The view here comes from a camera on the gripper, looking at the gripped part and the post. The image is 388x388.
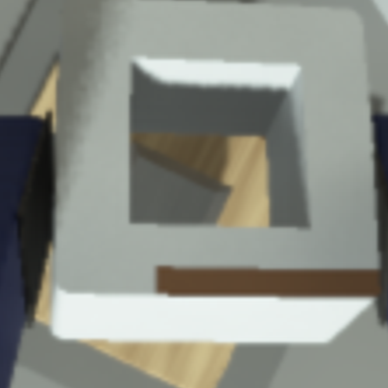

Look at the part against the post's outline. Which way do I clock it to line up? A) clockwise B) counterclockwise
A

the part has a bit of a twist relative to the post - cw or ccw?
ccw

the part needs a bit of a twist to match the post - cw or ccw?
cw

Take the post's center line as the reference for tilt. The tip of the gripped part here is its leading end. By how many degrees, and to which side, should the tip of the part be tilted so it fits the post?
6° to the right

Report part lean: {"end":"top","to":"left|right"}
{"end":"top","to":"right"}

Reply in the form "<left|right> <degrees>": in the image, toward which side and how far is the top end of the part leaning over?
right 6

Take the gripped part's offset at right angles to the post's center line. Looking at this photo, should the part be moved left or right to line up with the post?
It should be moved left.

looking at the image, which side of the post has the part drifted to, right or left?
right

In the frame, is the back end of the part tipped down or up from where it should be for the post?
up

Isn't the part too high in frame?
No

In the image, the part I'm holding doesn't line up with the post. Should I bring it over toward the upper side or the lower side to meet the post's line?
upper
